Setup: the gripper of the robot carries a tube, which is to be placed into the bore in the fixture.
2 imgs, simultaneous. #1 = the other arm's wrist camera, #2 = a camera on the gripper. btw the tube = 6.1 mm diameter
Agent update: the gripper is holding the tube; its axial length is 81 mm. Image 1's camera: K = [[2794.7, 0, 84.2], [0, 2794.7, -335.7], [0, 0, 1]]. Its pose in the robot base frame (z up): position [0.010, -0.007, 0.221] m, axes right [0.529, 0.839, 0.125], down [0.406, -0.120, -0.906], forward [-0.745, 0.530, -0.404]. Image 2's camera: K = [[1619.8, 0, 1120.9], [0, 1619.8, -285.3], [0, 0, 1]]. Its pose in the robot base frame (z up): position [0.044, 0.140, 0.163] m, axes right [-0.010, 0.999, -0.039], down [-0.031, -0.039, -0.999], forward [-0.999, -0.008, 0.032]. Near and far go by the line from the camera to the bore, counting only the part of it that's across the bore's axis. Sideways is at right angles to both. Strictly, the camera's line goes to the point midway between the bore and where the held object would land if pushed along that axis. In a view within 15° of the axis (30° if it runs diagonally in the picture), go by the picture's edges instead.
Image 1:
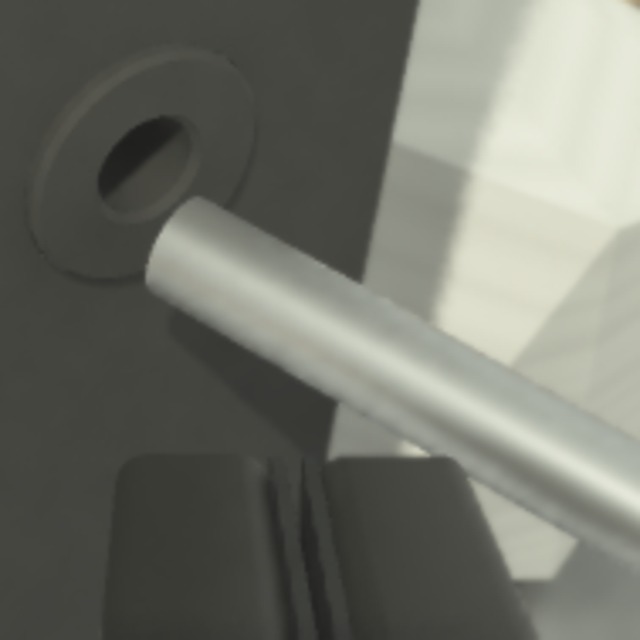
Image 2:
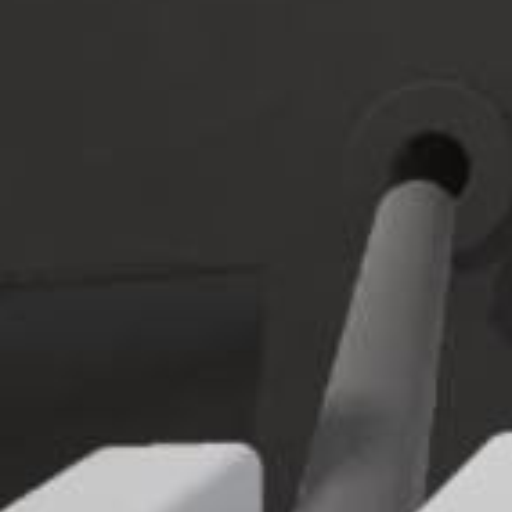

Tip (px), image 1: (177, 245)
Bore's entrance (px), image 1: (149, 169)
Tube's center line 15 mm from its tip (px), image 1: (402, 372)
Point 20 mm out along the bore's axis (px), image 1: (359, 377)
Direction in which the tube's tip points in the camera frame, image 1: [-0.79, -0.36, 0.49]
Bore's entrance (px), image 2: (431, 171)
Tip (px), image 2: (415, 217)
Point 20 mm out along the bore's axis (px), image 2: (313, 239)
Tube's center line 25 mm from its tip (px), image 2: (396, 315)
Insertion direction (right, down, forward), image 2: [0.01, 0.03, 1.00]
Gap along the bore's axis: 4 mm
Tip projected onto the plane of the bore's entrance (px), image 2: (433, 206)
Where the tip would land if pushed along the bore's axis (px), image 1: (144, 211)

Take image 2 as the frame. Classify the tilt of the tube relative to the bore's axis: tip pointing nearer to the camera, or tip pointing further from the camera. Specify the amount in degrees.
Further, 18°

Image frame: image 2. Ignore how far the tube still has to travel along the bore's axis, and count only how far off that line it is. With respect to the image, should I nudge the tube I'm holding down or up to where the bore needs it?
up

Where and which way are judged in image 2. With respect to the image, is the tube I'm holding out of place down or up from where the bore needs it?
down

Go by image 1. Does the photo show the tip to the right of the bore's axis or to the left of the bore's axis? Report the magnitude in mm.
Left, 2 mm

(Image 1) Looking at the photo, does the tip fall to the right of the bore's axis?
No
